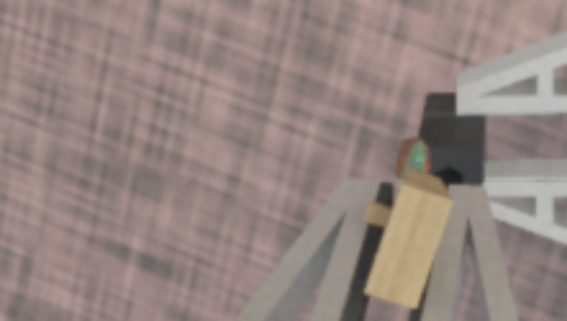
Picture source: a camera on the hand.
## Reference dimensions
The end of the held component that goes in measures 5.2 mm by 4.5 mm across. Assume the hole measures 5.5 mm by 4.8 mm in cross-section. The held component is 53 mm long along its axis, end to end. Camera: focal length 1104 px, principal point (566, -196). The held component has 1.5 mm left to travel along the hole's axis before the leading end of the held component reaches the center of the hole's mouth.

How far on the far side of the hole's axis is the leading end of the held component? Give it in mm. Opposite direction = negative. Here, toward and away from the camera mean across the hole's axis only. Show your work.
Tip at (413, 151), hole at (448, 181)
Gap along the axis ≈ 1.5 mm
Pushed straight in, it lands at (414, 147)
Its miss has a component of 29.4 px towards the camera
Scale that way ≈ 5.68 px/mm
Offset = 29.4 / 5.68 = 5.2 mm
Answer: -5.2
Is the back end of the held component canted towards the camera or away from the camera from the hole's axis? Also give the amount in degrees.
15° towards
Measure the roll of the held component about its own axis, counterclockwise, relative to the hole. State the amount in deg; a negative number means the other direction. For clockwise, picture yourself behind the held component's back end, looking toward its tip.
-20
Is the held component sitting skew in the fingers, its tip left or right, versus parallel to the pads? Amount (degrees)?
8° left
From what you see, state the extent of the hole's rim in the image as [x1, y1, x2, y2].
[434, 167, 462, 196]
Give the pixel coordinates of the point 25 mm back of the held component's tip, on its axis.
(411, 188)
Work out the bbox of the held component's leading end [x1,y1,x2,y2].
[397, 136, 428, 166]
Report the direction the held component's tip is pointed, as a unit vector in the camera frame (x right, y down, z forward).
[-0.13, 0.10, 0.99]
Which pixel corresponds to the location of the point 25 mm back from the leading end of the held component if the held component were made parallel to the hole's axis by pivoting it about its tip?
(396, 233)
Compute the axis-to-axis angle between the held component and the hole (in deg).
16
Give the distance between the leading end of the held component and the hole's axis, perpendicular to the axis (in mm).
8.4
